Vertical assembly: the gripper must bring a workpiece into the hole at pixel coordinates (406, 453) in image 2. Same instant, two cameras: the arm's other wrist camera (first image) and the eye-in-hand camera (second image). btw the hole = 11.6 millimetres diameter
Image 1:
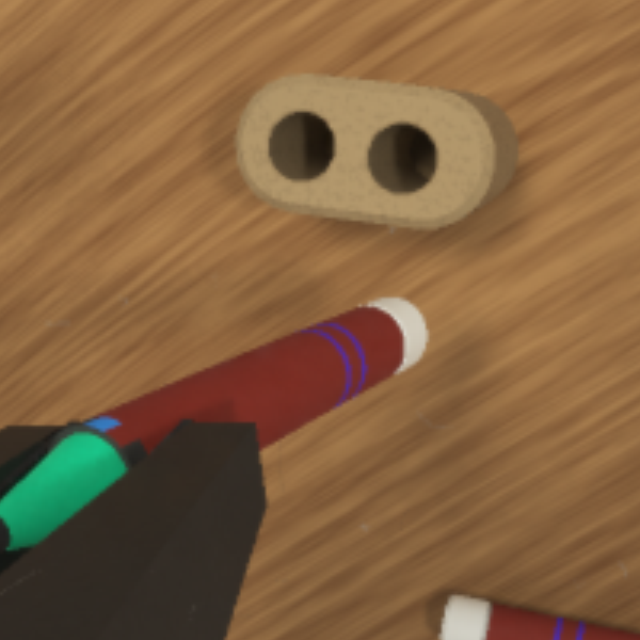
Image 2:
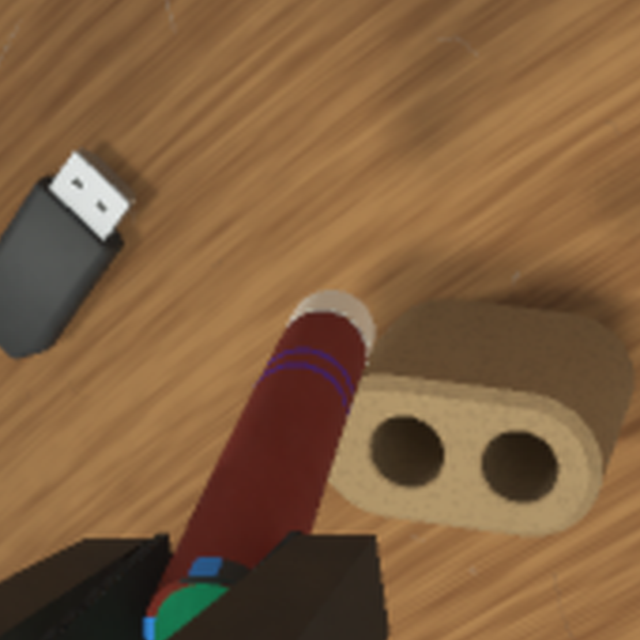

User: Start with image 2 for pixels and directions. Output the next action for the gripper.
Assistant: Tilt the workpiece's back end 11 degrees left, pivoting on its leading end. Shift the workpiece 1.6 mm right and 25.4 mm toward the bottom of the picture. Then push it straight in.
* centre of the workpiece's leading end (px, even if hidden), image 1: [395, 332]
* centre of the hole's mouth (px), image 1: [401, 158]
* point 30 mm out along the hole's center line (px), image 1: [357, 168]
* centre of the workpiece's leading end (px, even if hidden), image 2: [333, 329]
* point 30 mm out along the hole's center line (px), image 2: [343, 549]
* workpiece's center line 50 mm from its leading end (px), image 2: [262, 499]
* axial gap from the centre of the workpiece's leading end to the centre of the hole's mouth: 17.3 mm
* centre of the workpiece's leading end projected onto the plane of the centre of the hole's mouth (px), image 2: [373, 288]
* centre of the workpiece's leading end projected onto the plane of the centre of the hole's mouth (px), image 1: [416, 312]

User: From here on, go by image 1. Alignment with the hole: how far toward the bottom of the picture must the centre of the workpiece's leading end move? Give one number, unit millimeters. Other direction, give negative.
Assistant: -25.4

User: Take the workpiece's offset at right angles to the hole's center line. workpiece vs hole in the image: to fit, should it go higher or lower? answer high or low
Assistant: high

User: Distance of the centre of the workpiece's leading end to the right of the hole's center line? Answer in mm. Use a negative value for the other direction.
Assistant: 1.6

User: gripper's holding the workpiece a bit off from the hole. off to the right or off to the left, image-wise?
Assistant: to the right
